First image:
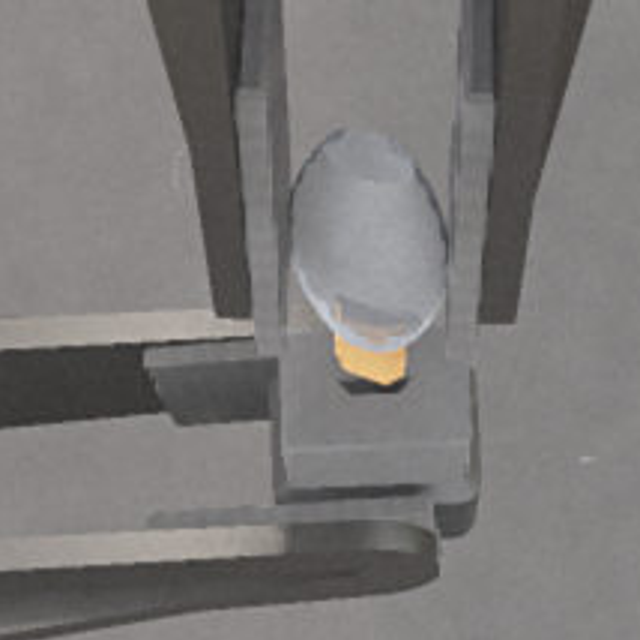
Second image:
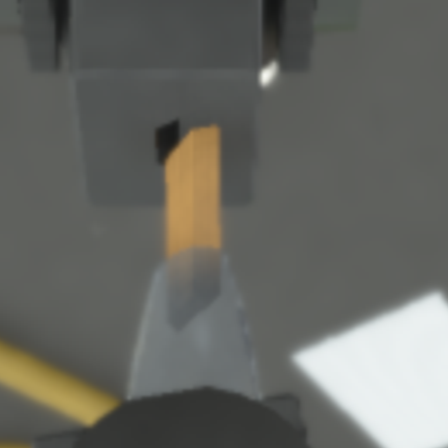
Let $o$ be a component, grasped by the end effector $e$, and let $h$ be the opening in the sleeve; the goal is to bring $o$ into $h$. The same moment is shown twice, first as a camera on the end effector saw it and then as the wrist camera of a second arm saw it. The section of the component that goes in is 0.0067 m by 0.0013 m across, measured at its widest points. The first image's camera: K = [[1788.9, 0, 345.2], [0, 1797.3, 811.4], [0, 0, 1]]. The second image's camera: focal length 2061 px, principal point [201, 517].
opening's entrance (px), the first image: [374, 386]
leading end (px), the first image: [367, 371]
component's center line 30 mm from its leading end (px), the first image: [368, 202]
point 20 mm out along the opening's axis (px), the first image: [374, 286]
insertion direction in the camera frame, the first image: [0.02, 0.17, 0.98]
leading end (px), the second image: [188, 146]
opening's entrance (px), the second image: [167, 146]
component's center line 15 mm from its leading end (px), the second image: [190, 360]
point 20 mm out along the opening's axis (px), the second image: [165, 433]
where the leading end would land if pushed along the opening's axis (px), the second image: [188, 141]
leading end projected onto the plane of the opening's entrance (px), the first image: [367, 372]
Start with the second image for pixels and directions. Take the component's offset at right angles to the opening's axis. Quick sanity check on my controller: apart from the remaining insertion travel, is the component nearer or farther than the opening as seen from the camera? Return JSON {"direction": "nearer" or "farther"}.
{"direction": "nearer"}
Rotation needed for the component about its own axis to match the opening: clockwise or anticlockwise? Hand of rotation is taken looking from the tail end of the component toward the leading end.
anticlockwise
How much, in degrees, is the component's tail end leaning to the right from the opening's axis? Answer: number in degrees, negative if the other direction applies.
1
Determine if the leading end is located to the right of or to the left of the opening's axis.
right
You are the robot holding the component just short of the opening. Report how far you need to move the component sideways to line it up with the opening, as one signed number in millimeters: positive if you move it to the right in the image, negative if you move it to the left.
-1.4 mm
